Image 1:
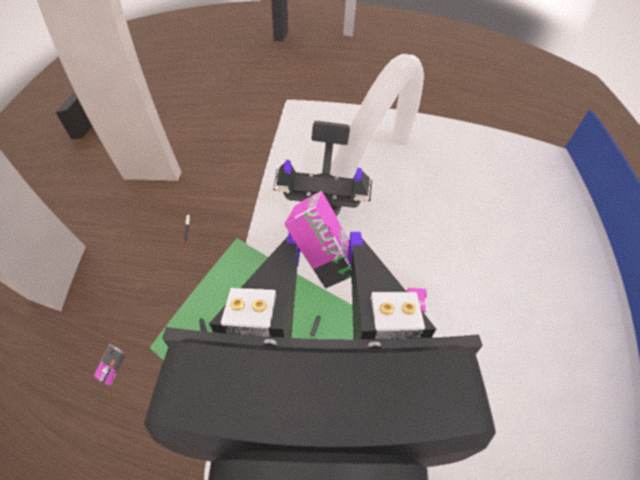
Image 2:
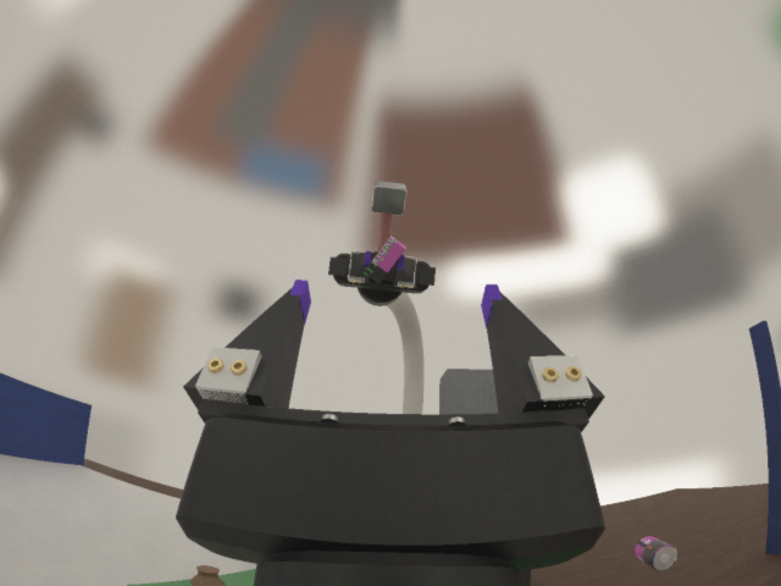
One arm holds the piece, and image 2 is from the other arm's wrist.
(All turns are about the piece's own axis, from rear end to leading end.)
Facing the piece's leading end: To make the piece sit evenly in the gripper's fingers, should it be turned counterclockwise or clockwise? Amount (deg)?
30 degrees counterclockwise
